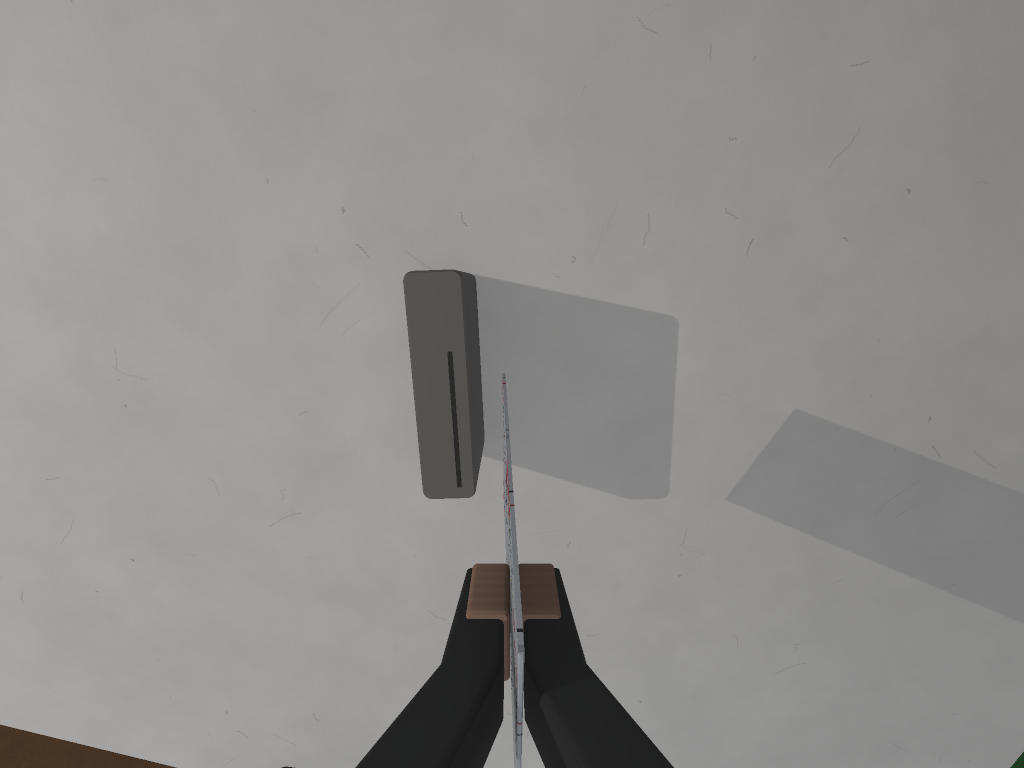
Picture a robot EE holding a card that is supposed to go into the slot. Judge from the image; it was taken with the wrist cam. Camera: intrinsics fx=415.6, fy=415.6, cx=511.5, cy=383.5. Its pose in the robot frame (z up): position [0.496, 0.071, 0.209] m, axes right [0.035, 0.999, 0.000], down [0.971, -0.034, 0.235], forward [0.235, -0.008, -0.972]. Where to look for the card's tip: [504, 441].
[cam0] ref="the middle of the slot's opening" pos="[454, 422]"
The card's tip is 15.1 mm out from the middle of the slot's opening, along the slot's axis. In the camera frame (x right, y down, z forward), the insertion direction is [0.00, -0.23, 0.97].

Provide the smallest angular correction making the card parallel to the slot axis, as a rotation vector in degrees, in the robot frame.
[2, -15, 0]
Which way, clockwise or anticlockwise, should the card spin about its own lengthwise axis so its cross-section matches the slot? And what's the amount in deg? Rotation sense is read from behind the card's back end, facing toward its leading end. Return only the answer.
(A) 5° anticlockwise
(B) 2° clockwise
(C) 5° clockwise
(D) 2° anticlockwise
D
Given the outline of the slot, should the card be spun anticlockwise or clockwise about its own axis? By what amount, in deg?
2° anticlockwise
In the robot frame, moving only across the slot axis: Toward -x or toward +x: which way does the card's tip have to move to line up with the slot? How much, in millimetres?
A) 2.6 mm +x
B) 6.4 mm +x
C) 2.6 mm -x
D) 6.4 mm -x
C
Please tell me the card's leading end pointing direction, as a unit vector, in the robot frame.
[-0.26, -0.04, -0.97]
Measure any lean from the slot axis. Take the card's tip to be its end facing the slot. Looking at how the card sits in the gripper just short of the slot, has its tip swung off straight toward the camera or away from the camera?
Its tip has swung 14° toward the camera.
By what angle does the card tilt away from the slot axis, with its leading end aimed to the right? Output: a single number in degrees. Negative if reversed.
-6
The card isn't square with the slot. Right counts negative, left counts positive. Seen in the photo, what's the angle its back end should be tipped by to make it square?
6°
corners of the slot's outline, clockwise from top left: [447, 352], [452, 352], [461, 486], [457, 486]
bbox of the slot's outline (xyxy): [447, 352, 461, 486]
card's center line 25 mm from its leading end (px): [506, 491]
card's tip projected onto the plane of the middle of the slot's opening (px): [505, 426]
